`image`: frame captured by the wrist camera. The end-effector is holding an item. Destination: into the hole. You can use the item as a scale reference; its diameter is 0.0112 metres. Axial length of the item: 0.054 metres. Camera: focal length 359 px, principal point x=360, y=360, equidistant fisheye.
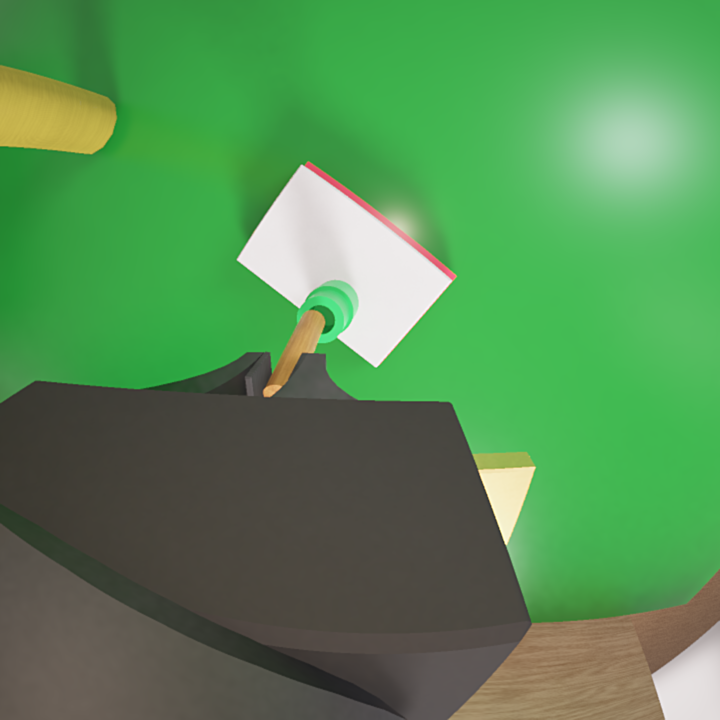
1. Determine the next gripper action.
Swing the item's rear end 14° up in the image, pivoting on its tip. Move the item 2.9 mm right. Then guide it straight in.
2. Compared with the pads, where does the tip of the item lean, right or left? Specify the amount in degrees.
Right, 4°
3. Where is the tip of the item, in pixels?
x=312, y=321
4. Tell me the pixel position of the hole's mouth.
x=320, y=319
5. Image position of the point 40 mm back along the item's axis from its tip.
x=289, y=373
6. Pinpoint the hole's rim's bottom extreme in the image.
x=320, y=334
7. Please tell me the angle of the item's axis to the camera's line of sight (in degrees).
32°
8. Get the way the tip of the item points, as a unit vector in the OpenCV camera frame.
[0.11, -0.57, 0.82]
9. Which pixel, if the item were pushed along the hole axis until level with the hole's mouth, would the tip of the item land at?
x=314, y=319
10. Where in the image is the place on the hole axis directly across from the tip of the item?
x=319, y=321
